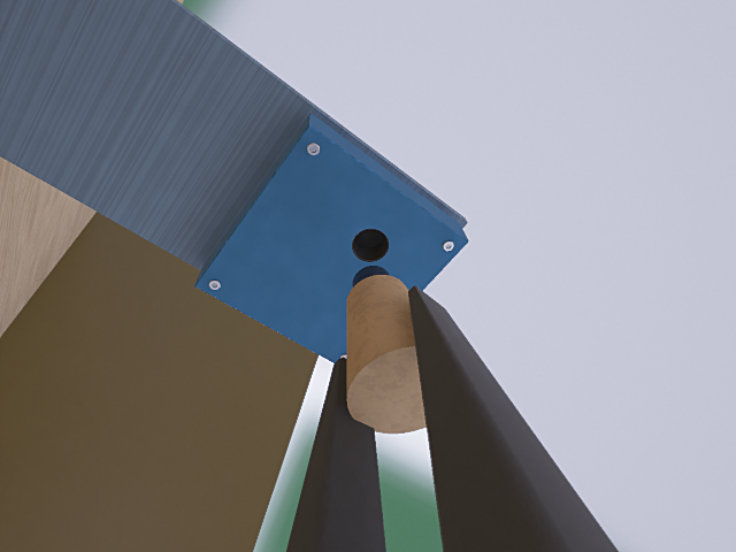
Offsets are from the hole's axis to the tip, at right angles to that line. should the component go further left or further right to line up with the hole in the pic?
further right
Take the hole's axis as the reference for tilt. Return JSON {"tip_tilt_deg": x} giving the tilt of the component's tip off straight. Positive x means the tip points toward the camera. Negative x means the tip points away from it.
{"tip_tilt_deg": 5.4}
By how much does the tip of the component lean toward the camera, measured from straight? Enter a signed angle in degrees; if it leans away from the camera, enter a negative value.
5.4°
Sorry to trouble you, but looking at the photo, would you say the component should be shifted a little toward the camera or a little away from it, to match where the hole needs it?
away
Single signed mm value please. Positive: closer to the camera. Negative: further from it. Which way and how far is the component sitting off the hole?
1
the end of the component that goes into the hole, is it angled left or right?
left
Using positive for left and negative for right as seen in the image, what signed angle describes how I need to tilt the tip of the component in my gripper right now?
-6.0°
